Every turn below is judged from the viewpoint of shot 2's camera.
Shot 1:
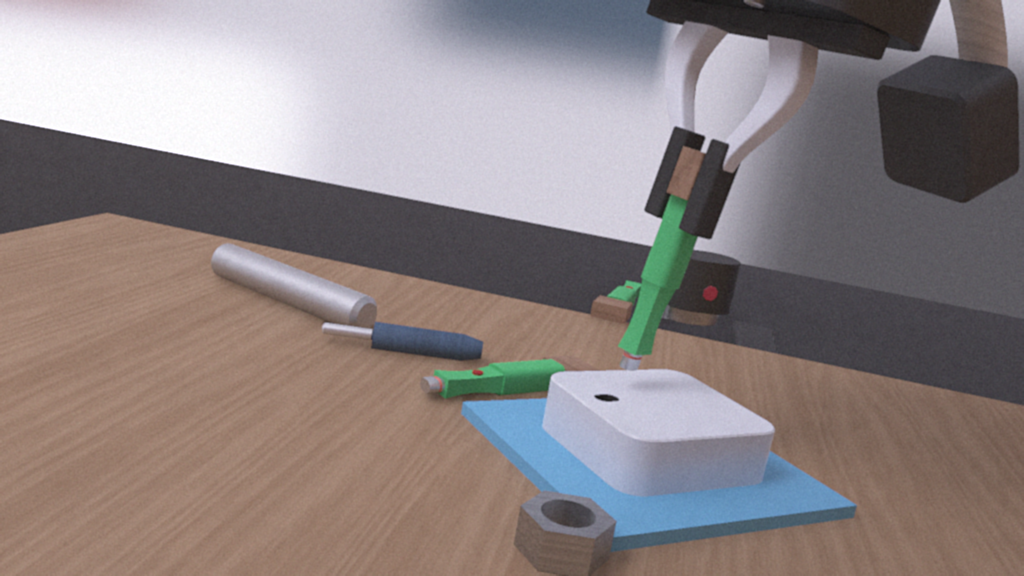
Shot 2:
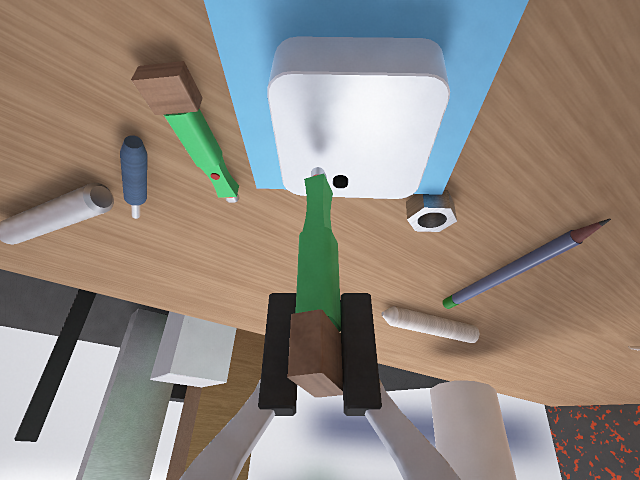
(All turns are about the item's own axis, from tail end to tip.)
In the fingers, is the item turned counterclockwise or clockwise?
Counterclockwise
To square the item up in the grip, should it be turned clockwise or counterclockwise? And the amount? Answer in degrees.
Clockwise, 20°
